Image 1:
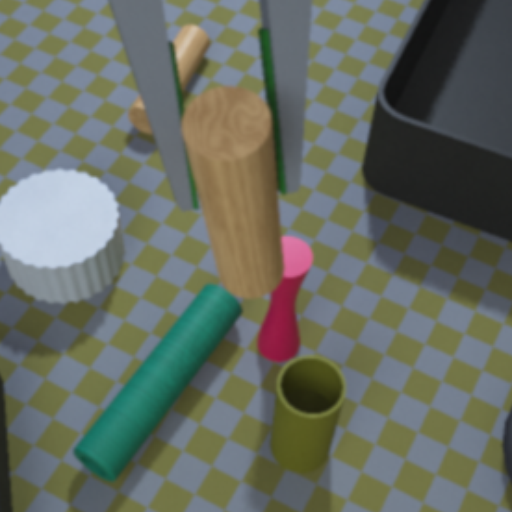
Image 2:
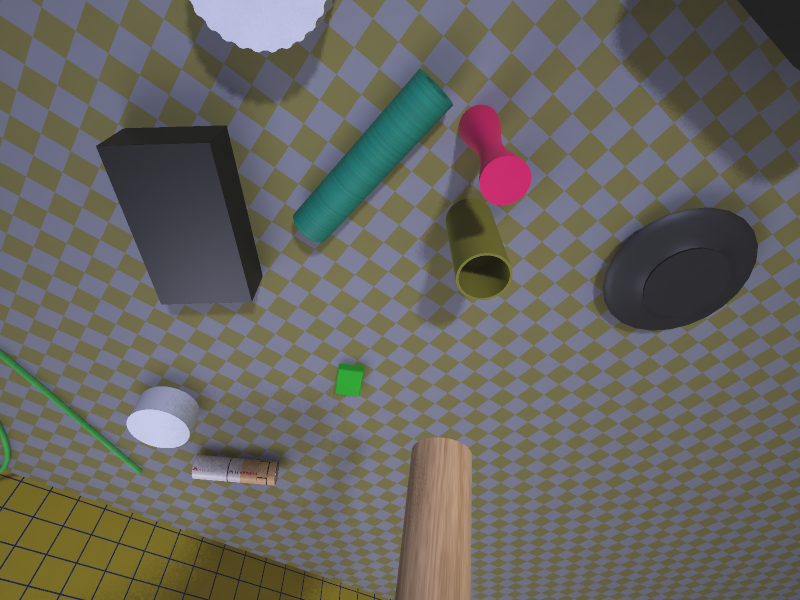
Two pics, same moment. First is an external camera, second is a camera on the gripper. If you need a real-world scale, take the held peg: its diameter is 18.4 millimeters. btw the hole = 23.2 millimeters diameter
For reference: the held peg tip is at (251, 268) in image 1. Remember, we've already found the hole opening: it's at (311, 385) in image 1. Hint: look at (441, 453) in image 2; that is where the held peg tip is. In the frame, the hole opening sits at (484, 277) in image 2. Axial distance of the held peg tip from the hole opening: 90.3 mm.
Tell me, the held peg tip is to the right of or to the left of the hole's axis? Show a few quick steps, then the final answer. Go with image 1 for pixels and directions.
Tip at (251, 268), hole at (311, 385)
Gap along the axis ≈ 90.3 mm
Pushed straight in, it lands at (244, 406)
Its miss has a component of 63.9 px left
Scale that way ≈ 2.72 px/mm
Offset = 63.9 / 2.72 = 23.5 mm
Answer: left
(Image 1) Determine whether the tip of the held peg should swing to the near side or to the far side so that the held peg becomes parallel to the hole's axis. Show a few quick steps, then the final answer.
Tip at (251, 268)
50 mm back along its center line: (234, 169)
If it were straight, that would be at (257, 144)
The difference has a component of 24.9 px to the near side
At about 3.4 px/mm, that's 24.9 / 3.4 = 7.3 mm
Its tail end leans asin(7.3 / 50) = 8° that way, so its tip points to the far side
Answer: near side
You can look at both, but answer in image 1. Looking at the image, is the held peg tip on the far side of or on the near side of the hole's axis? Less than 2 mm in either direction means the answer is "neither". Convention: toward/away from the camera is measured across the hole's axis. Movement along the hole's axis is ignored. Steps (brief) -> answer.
Image 1: tip at (251, 268), hole at (311, 385)
Image 2: tip at (441, 453), hole at (484, 277)
Let g be the gap along the axis, d the offset away from image 1's camera, and s the offset to the right in image 1
s ≈ -23.5 mm
In image 1 it looks 28.4 mm out along the axis: 0.45 g + 0.89 d + 0.07 s = 28.4
In image 2 it looks 48.6 mm out along the axis: 0.57 g - 0.66 d + 0.48 s = 48.6
Solving: g = 90.9 mm, d = -12.2 mm
Answer: near side
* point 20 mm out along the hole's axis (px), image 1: (316, 360)
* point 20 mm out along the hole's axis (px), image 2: (491, 303)
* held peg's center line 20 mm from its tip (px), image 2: (437, 520)
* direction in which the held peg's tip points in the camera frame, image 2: [0.12, -0.68, 0.73]
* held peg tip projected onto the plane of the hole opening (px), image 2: (426, 285)
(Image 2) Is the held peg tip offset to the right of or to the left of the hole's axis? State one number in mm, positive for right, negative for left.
-26.3
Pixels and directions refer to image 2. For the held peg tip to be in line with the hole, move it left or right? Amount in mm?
26.3 mm right
